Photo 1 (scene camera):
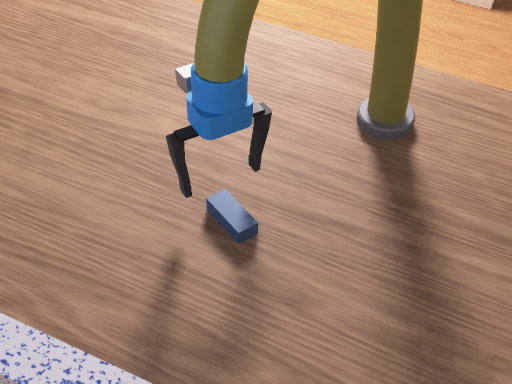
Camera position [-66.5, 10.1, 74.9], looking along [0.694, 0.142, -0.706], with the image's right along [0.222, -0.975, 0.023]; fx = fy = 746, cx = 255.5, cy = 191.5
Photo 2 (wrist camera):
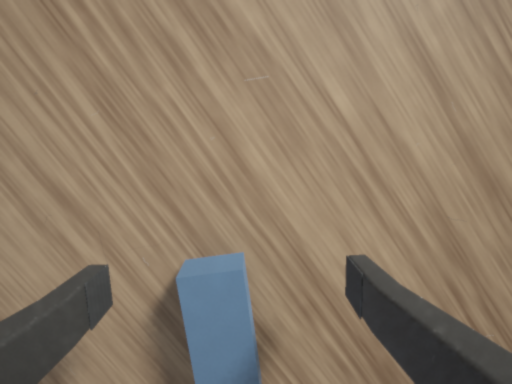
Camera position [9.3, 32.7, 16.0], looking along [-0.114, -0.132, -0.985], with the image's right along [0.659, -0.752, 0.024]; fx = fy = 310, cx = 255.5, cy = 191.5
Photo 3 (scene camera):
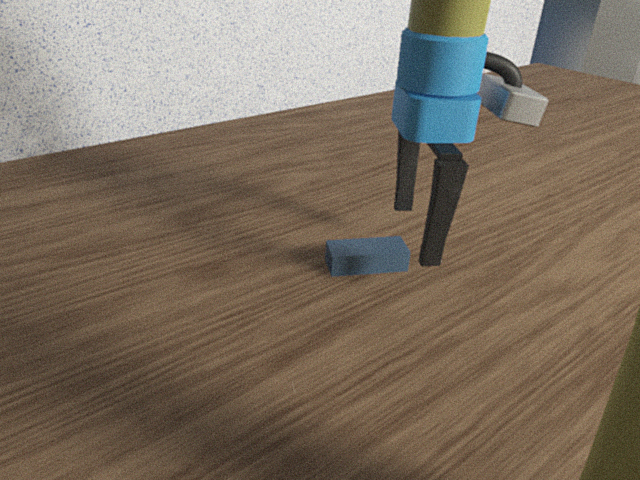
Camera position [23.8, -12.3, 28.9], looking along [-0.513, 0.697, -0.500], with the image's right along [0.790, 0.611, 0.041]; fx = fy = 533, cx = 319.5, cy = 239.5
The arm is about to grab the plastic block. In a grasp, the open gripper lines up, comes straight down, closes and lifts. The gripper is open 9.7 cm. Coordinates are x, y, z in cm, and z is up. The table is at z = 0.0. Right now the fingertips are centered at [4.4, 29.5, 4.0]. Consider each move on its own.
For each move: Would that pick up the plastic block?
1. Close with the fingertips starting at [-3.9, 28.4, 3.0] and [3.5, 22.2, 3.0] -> No
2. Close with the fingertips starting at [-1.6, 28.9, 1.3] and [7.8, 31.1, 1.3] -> No
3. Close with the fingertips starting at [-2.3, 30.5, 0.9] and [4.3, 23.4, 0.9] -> Yes
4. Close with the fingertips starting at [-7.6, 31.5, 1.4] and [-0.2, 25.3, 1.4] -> No
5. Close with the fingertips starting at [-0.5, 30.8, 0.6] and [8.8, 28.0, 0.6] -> No
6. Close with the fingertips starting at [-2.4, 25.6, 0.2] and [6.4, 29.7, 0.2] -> No
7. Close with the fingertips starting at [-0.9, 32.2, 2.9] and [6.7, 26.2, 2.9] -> No
